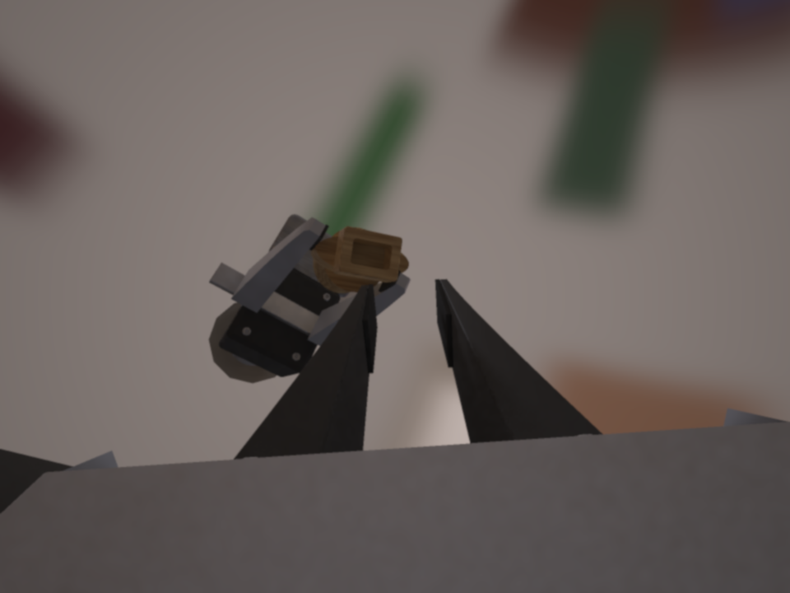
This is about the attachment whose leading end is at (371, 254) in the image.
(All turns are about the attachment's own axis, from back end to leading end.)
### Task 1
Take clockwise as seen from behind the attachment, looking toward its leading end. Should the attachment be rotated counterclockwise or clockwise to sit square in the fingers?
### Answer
counterclockwise
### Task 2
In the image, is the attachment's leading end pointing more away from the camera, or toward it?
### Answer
toward
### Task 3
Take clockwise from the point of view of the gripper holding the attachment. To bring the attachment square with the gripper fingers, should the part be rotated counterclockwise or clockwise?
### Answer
counterclockwise
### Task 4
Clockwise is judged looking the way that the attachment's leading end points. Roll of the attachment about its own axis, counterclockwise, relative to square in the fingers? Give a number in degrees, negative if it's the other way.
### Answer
-21.2
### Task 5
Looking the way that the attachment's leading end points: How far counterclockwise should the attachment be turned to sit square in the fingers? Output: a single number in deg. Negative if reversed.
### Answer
21.2
